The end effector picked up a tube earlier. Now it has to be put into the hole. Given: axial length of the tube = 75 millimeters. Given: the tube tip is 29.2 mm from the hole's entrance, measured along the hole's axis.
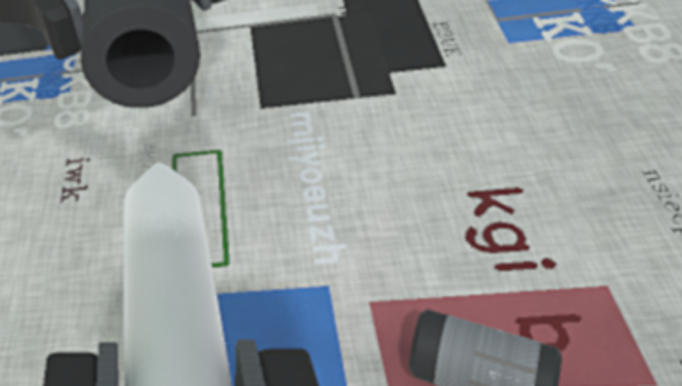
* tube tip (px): (159, 171)
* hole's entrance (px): (140, 59)
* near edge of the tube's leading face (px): (158, 163)
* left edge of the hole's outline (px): (105, 61)
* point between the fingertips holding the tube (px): (176, 380)
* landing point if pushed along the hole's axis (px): (152, 84)
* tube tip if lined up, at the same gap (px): (145, 143)
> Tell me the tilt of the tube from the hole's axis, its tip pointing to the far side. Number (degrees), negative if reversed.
9
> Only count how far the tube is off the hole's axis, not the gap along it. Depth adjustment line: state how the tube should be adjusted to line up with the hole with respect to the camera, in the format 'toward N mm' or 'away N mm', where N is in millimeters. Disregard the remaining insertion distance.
toward 6 mm
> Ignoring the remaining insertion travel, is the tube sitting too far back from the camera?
Yes.
